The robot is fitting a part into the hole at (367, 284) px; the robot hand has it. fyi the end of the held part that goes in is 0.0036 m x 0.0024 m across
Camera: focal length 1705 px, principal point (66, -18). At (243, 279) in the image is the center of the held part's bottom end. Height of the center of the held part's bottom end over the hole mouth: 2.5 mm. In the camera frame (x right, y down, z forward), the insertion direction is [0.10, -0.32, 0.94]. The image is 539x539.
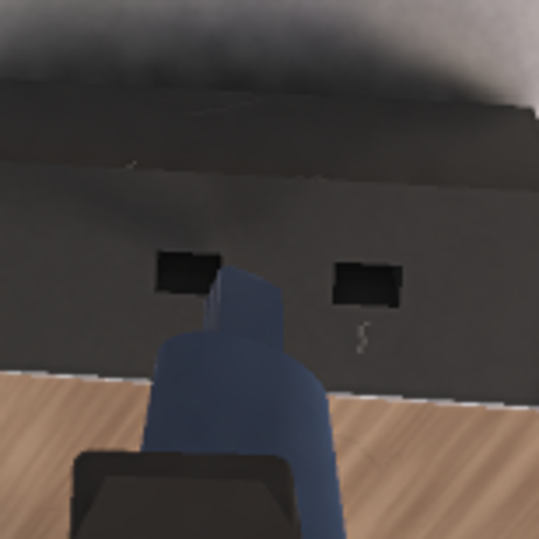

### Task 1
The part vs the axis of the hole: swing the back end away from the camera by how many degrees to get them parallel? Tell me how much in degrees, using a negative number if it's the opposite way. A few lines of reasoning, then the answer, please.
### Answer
Tip at (243, 279)
10 mm back along its center line: (242, 376)
If it were straight, that would be at (242, 376)
The difference has a component of 0.7 px farther from the camera
At about 17.5 px/mm, that's 0.7 / 17.5 = 0.0 mm
Its back end leans asin(0.0 / 10) = 0° that way
Final answer: 0
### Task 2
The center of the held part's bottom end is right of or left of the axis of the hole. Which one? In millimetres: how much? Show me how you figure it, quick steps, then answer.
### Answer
Tip at (243, 279), hole at (367, 284)
Gap along the axis ≈ 2.5 mm
Pushed straight in, it lands at (243, 258)
Its miss has a component of 122.0 px left
Scale that way ≈ 17.71 px/mm
Offset = 122.0 / 17.71 = 6.9 mm
Final answer: left, 6.9 mm
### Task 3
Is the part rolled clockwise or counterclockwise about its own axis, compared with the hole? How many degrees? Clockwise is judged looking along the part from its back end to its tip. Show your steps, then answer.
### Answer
Across its tip, its midline runs from (229, 274) to (257, 284)
Matched to the hole, that would run from (228, 278) to (258, 280)
So it's rolled about 19° clockwise
Final answer: clockwise, 19 degrees
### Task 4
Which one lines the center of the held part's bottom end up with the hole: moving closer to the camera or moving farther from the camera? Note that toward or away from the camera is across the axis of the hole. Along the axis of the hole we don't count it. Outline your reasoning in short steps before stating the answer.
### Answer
Tip at (243, 279), hole at (367, 284)
Gap along the axis ≈ 2.5 mm
Pushed straight in, it lands at (243, 258)
Its miss has a component of 30.5 px closer to the camera
Scale that way ≈ 15.72 px/mm
Offset = 30.5 / 15.72 = 1.9 mm
Final answer: farther
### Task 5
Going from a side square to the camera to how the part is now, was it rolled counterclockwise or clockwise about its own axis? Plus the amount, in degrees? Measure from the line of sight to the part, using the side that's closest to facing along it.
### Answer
clockwise, 21 degrees
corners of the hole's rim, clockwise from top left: (335, 261), (403, 265), (399, 307), (332, 303)
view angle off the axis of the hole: 29 degrees
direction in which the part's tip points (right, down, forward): [0.10, -0.32, 0.94]
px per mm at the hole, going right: 17.8
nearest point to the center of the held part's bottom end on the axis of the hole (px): (370, 306)
